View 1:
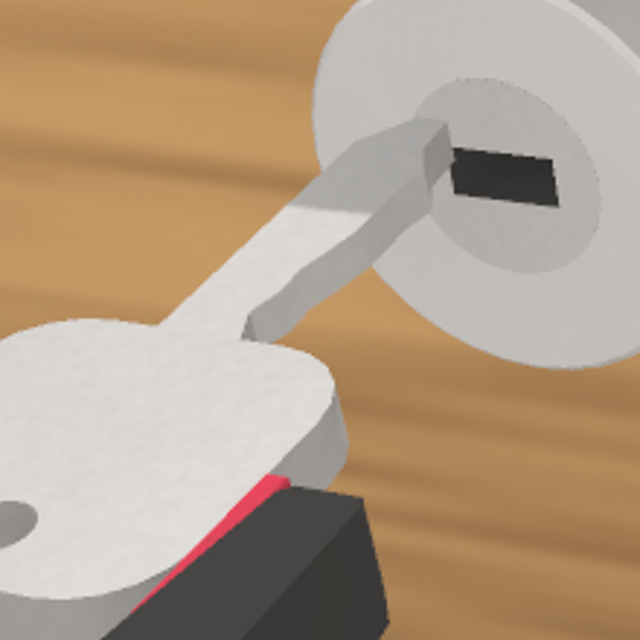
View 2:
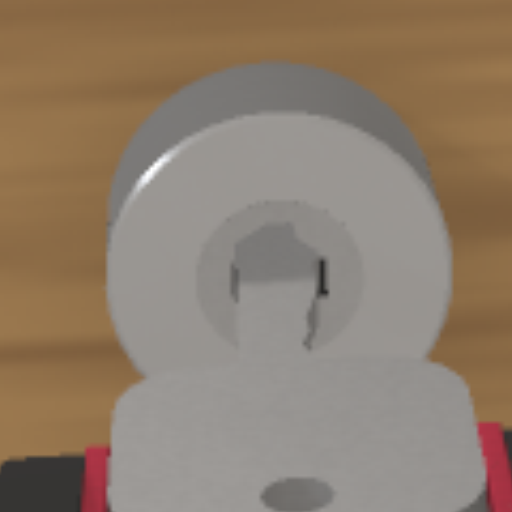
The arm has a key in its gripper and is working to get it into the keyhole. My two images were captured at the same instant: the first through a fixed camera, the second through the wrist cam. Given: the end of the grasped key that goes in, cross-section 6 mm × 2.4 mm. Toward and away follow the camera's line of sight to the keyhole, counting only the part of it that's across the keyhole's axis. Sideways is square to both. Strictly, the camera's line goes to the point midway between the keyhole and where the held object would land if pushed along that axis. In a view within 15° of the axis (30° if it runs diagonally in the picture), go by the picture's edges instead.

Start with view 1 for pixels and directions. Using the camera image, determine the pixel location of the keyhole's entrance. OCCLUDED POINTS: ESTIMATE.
[502, 176]

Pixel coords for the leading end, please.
[436, 138]

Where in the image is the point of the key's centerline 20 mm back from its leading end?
[229, 338]

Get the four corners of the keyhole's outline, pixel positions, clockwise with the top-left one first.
[445, 145], [552, 158], [560, 207], [454, 194]

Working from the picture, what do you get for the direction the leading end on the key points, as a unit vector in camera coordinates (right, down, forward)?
[0.47, -0.50, 0.73]

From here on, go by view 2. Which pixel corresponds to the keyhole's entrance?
[279, 279]

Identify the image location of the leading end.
[279, 239]

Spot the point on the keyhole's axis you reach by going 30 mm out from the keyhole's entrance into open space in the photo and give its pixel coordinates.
[302, 462]

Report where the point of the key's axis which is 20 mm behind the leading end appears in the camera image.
[288, 369]

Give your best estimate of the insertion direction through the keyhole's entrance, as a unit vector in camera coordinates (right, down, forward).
[-0.04, -0.31, 0.95]

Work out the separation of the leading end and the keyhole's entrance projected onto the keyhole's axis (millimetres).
5.6

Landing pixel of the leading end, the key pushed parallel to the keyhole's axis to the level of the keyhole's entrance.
[275, 211]

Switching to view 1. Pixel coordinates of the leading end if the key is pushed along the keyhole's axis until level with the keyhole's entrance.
[487, 91]

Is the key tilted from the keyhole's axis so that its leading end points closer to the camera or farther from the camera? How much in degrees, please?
2.7° closer

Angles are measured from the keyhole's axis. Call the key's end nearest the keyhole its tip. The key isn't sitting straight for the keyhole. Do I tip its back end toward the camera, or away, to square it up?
Toward

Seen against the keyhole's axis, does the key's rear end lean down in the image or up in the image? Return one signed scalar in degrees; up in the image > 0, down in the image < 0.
-1.3

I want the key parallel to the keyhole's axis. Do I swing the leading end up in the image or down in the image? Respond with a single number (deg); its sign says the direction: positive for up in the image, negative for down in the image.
-1.3

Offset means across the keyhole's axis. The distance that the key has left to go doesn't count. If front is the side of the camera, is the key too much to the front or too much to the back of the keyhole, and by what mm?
Too much to the front, 3.4 mm.

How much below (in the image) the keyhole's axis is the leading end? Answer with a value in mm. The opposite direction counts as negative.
-3.9

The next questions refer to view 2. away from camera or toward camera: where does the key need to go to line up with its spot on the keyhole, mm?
away from camera, 5.2 mm

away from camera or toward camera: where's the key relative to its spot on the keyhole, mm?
toward camera, 5.2 mm

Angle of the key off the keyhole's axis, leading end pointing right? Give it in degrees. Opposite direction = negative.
1.4
